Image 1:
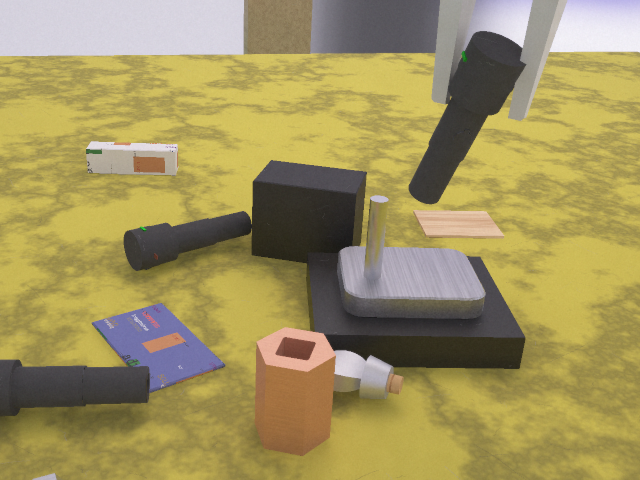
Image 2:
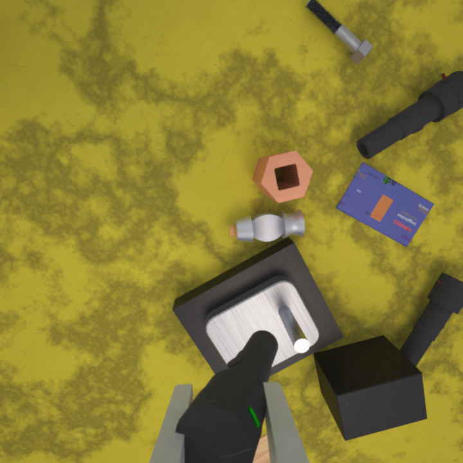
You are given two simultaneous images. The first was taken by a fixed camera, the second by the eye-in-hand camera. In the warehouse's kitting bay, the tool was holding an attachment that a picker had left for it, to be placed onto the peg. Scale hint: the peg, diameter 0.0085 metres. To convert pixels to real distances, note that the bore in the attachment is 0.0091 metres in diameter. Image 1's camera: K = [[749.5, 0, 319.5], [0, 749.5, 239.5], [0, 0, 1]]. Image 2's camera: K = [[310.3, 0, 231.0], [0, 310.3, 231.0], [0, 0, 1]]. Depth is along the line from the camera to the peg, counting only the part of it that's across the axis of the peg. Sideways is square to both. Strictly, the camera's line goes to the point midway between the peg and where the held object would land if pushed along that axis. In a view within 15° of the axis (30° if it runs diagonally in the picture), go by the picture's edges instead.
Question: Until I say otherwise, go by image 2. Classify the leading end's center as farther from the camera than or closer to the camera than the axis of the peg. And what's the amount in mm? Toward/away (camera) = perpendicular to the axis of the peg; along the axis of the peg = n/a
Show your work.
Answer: Image 2: leading end at x=263, y=344, peg at x=301, y=345
Image 1: leading end at x=423, y=192, peg at x=379, y=198
Let g be the gap along the axis, d the offset away from image 2's camera, and s the offset to the right in image 2
s ≈ -18.3 mm
In image 2 it looks -8.4 mm out along the axis: 0.59 g + 0.8 d + 0.07 s = -8.4
In image 1 it looks 4.3 mm out along the axis: 0.93 g + 0.37 d - 0.02 s = 4.3
Solving: g = 11.0 mm, d = -17.0 mm
Final answer: closer, 17.0 mm

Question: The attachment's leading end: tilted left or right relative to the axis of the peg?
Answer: right

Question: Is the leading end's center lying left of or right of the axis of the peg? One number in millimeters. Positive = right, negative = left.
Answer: -18.3

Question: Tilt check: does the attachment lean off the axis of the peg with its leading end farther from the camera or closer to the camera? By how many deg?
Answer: farther, 18°
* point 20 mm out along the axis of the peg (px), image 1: x=383, y=157
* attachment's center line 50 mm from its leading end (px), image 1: x=473, y=100
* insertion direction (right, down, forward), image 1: [-0.05, 0.91, 0.42]
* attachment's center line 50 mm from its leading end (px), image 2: x=236, y=399
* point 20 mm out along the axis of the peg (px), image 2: x=314, y=369
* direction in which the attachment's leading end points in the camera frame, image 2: [0.29, -0.03, 0.96]
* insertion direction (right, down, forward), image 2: [-0.07, -0.21, 0.97]
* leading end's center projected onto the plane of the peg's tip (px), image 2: x=260, y=332
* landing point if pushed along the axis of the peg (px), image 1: x=420, y=216
